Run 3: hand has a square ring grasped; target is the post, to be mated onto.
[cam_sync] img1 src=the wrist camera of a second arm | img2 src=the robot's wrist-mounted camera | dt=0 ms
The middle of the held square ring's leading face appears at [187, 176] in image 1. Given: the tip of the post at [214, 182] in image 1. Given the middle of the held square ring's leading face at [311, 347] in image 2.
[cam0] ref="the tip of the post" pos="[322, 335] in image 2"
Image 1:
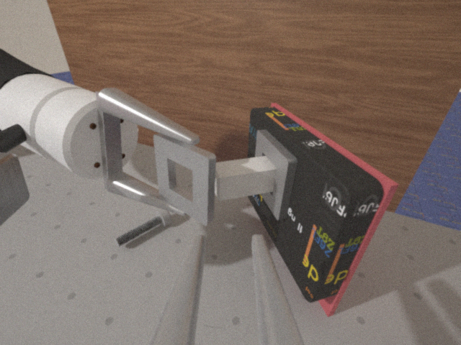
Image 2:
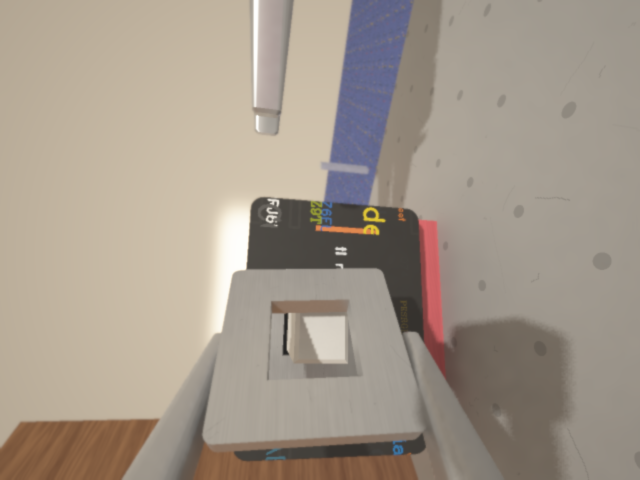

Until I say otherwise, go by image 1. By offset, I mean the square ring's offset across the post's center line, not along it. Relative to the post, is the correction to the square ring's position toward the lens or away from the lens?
Away from the lens

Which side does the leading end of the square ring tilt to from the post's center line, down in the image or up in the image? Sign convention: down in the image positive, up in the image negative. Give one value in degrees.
-15

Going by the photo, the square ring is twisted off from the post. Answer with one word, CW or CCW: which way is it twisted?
CCW

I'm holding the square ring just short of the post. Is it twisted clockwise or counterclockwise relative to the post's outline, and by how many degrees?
Counterclockwise, 2 degrees.

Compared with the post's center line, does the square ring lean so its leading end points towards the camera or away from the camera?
away

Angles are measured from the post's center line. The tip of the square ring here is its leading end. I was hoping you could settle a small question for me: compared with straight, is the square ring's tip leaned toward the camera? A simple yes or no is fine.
No

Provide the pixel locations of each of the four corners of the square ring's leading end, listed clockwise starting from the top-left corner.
[161, 131], [216, 154], [213, 222], [166, 192]

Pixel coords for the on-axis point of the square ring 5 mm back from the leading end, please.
[182, 179]

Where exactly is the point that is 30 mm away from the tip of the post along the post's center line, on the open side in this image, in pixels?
[173, 188]

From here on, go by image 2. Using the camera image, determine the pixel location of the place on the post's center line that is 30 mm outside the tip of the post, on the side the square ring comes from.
[340, 341]

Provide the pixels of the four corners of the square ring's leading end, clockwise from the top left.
[235, 282], [377, 280], [422, 439], [206, 453]

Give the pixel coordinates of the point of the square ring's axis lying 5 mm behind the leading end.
[312, 338]

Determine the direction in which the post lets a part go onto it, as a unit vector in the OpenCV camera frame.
[-0.15, 0.20, 0.97]

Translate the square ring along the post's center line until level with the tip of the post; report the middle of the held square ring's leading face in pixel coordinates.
[305, 341]

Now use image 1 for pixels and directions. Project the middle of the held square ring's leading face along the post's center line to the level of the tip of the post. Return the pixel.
[213, 172]

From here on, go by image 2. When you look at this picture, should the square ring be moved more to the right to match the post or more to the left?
right
